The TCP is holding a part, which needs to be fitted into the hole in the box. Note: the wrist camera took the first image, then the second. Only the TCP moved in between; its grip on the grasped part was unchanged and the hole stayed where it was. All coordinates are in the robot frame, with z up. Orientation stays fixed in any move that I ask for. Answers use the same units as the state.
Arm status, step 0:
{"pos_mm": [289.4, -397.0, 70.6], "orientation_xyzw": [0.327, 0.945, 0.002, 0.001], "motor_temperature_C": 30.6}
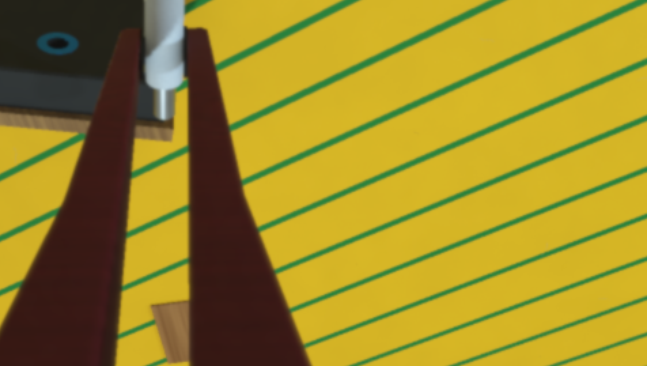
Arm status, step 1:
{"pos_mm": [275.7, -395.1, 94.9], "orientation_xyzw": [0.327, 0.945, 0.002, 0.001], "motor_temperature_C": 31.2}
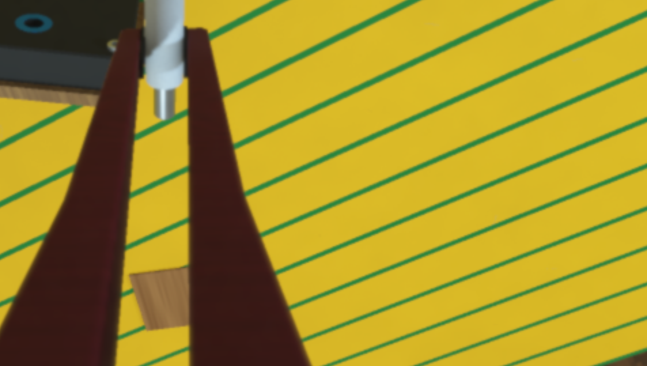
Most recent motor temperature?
31.2 C
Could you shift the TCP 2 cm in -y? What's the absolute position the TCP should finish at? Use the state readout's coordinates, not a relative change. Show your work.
Now at [275.7, -395.1, 94.9]
Move by [0.0, -20.0, 0.0]
x: 275.7 + 0.0 = 275.7
y: -395.1 - 20.0 = -415.1
z: 94.9 + 0.0 = 94.9
So: [275.7, -415.1, 94.9]
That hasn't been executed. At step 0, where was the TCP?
[289.4, -397.0, 70.6]
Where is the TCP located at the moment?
[275.7, -395.1, 94.9]
